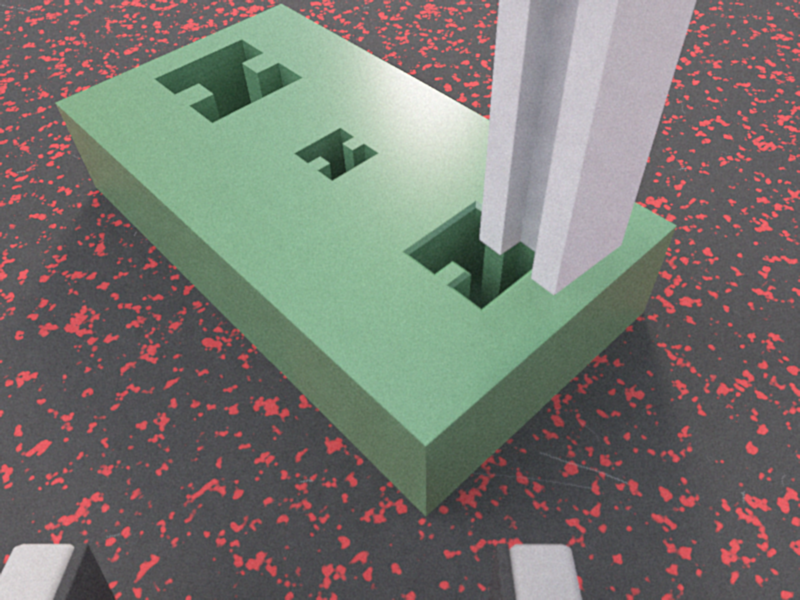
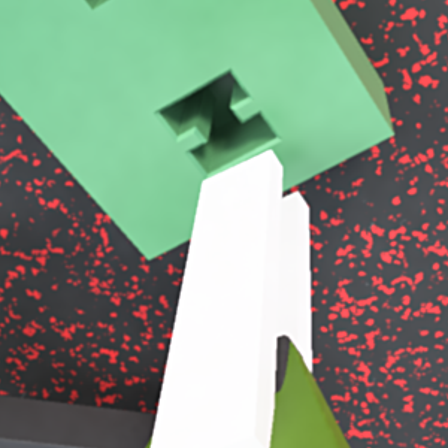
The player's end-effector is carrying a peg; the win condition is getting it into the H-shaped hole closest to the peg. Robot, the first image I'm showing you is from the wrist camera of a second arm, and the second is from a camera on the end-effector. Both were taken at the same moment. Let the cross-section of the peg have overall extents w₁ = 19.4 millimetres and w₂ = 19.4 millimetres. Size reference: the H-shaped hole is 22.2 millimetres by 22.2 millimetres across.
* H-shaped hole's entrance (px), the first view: (478, 252)
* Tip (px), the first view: (549, 242)
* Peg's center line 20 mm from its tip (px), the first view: (565, 160)
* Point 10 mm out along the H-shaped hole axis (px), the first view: (481, 218)
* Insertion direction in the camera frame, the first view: [0.03, 0.64, 0.76]
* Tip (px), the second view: (256, 194)
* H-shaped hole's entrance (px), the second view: (218, 126)
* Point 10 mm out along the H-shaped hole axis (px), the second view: (214, 146)
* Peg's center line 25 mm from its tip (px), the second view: (251, 256)
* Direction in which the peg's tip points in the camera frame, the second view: [0.00, -0.50, 0.86]
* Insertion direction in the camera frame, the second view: [0.00, -0.50, 0.86]
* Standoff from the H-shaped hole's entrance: 13.0 mm
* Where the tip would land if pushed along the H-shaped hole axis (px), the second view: (258, 167)
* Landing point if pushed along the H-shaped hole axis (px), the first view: (541, 285)
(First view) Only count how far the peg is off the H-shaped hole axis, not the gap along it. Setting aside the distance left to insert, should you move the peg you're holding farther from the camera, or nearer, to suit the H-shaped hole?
Farther
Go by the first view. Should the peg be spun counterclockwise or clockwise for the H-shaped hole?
Counterclockwise
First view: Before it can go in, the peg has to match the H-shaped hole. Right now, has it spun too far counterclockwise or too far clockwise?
clockwise
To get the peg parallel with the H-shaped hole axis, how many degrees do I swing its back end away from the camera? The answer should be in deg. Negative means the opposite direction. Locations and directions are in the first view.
0.0
